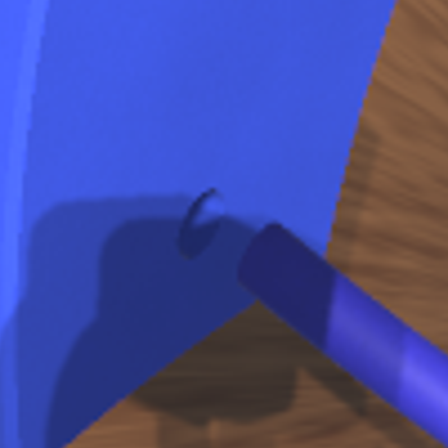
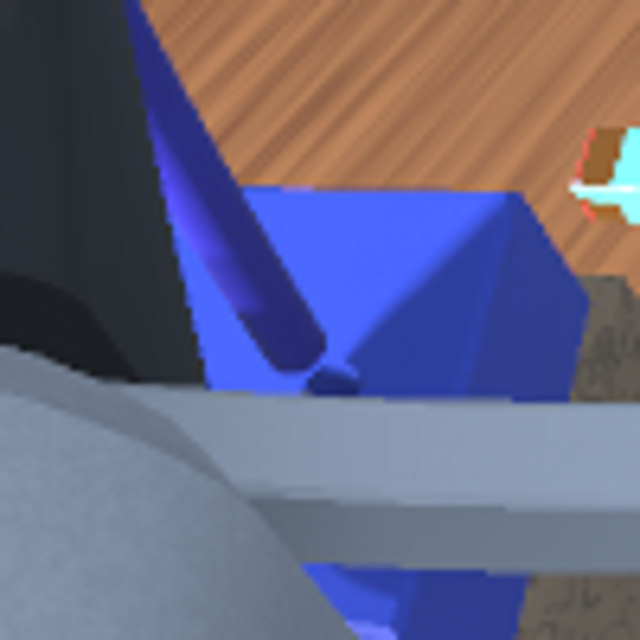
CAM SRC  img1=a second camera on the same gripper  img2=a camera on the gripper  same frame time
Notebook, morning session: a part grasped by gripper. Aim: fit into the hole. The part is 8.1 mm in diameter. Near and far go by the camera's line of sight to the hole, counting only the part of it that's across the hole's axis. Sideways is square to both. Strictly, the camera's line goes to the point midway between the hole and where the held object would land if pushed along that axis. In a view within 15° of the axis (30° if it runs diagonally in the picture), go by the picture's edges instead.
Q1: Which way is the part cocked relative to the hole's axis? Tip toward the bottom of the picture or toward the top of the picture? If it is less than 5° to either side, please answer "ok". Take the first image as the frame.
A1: Up
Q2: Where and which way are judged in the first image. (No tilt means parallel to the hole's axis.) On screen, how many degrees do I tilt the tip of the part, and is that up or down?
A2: 6°, down
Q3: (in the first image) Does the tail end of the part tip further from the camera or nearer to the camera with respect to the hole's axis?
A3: Further
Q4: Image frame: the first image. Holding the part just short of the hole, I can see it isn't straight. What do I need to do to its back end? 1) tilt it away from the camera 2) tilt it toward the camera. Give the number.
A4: 2
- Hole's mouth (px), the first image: (201, 224)
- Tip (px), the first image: (259, 253)
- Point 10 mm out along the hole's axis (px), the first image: (254, 257)
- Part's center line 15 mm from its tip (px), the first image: (344, 322)
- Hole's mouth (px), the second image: (330, 390)
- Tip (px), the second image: (295, 346)
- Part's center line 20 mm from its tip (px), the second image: (241, 260)
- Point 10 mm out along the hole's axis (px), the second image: (295, 352)
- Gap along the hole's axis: 10.1 mm
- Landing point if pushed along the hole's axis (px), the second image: (331, 384)
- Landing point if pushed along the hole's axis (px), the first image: (205, 220)
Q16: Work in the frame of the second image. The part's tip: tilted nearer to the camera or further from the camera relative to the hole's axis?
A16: Further
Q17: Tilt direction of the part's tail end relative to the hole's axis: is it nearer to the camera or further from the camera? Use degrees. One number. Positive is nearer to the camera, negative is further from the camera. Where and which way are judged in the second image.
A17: 6
